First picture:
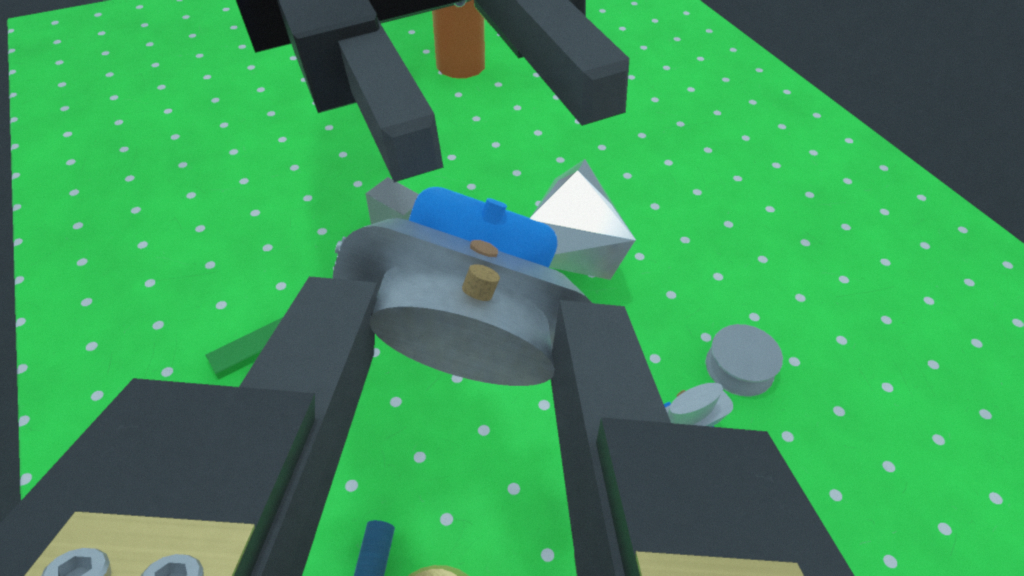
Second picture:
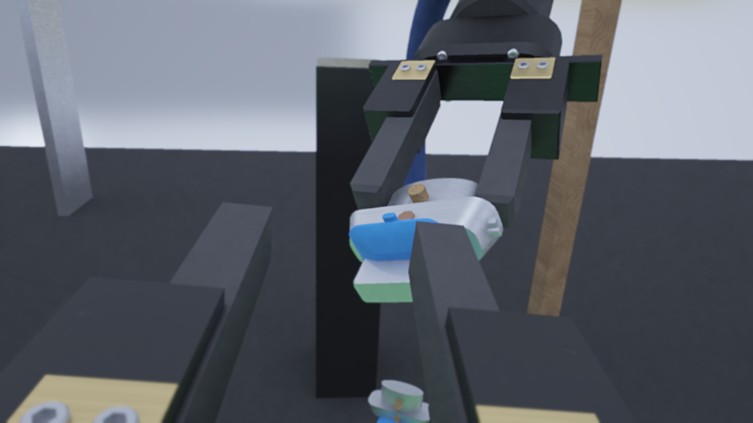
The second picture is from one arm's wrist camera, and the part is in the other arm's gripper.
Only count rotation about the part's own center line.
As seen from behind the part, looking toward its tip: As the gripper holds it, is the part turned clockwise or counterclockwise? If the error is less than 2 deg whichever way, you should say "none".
clockwise
